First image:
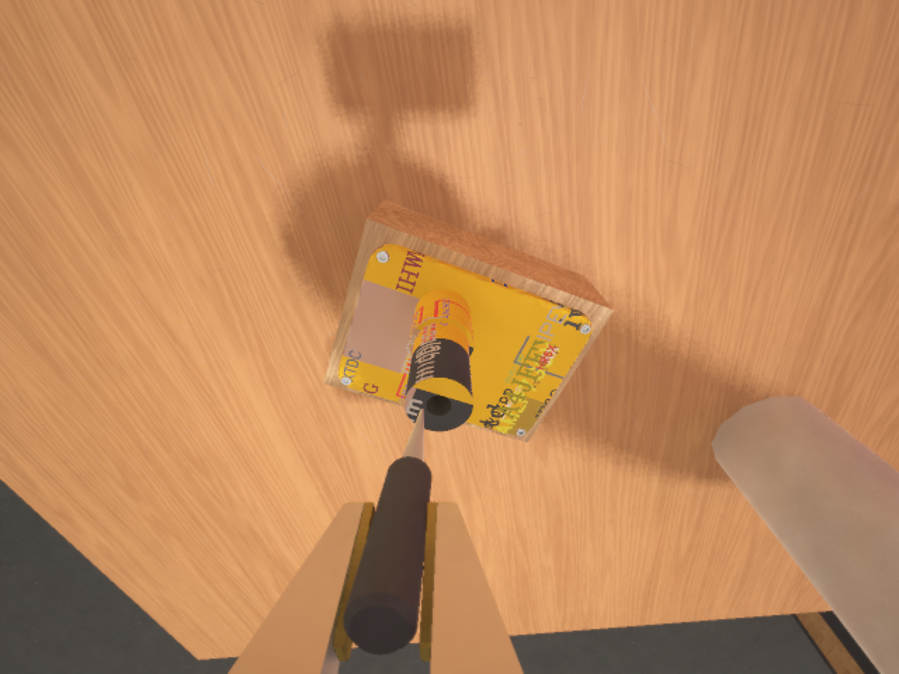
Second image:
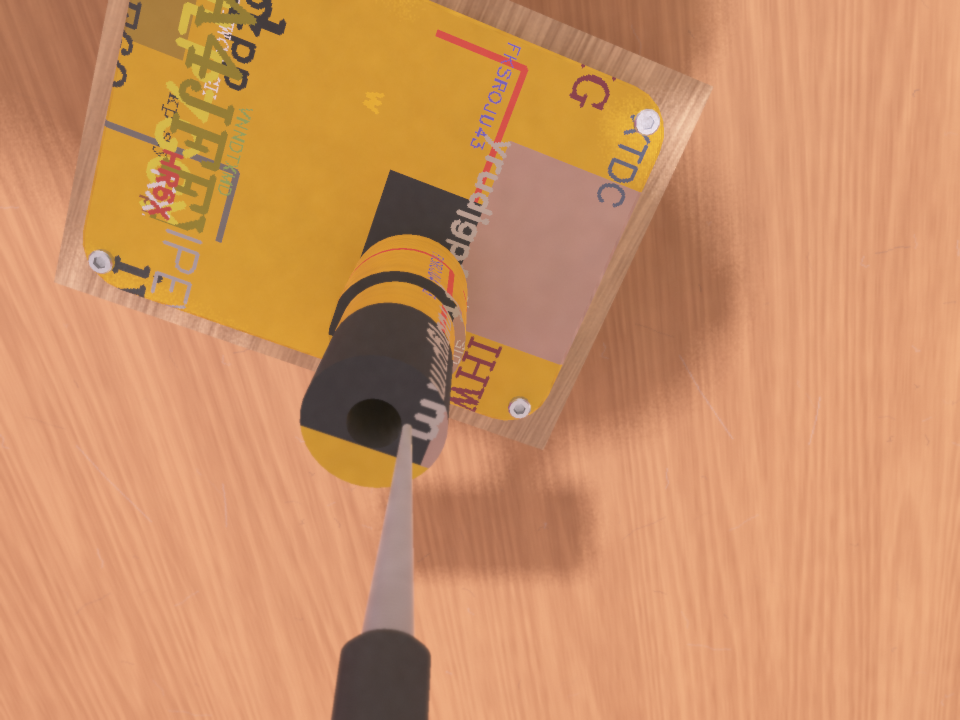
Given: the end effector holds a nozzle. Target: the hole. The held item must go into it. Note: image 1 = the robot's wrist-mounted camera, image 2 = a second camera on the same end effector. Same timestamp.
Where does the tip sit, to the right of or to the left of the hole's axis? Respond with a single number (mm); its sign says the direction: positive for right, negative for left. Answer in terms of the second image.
+4.8

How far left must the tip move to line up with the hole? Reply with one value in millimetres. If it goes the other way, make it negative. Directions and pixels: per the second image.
+4.8

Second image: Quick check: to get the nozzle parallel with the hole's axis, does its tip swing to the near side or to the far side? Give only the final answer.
far side

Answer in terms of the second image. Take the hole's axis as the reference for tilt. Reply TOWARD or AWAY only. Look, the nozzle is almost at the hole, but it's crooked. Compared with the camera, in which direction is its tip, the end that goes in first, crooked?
TOWARD
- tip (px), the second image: [407, 427]

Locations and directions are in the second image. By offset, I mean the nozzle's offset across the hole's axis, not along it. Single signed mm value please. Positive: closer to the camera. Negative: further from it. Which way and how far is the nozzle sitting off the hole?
1.5

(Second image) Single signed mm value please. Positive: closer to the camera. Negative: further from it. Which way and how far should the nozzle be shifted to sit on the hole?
-1.5
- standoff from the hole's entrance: 1.8 mm
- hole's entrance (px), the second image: [373, 423]
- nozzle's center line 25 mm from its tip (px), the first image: [414, 451]
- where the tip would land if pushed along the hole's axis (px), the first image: [422, 406]
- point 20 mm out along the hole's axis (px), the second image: [354, 497]
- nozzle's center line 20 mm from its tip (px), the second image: [396, 539]
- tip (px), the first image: [422, 410]
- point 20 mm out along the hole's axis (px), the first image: [436, 454]
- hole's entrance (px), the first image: [438, 405]

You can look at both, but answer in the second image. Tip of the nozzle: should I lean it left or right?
Right.

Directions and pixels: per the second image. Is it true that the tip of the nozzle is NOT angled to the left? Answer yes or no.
no
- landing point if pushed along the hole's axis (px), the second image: [408, 421]

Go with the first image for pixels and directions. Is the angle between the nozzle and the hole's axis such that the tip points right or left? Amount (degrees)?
2° right

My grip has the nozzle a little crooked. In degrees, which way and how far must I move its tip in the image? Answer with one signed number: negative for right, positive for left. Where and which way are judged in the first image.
2°

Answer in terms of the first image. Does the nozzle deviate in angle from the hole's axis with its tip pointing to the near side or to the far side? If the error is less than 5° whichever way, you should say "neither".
far side

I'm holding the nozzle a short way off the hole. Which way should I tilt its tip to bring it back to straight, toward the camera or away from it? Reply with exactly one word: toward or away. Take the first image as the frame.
toward
